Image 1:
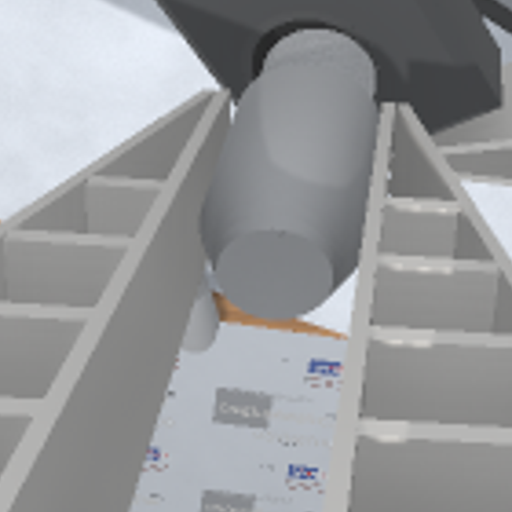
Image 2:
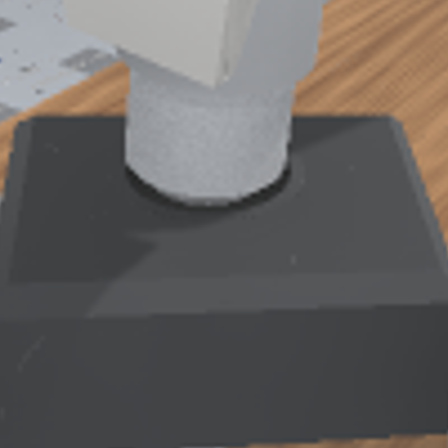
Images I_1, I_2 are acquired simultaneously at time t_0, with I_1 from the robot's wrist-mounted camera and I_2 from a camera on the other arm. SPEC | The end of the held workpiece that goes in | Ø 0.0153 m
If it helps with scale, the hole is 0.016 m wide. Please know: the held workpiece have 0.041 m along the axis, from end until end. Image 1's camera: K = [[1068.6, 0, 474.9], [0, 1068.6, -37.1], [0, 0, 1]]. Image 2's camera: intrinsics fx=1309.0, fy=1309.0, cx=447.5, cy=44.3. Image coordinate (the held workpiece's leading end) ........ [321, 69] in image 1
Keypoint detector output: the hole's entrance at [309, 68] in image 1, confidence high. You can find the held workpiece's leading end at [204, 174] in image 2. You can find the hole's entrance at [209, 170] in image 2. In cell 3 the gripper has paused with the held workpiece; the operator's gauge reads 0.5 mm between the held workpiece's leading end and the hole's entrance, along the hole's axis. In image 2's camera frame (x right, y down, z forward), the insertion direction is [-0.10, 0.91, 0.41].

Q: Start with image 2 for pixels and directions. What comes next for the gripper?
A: Tilt the held workpiece's rear end 3 deg left, pivoting on its tip. Move the held workpiece 1.7 mm farther from the camera. Then slide it straight in.
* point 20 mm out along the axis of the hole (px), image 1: [288, 162]
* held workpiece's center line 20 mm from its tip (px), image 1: [302, 154]
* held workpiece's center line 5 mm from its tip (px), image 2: [208, 130]
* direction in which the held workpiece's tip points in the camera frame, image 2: [-0.16, 0.89, 0.43]
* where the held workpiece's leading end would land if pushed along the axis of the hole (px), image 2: [203, 178]
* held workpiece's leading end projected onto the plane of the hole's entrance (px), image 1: [321, 67]
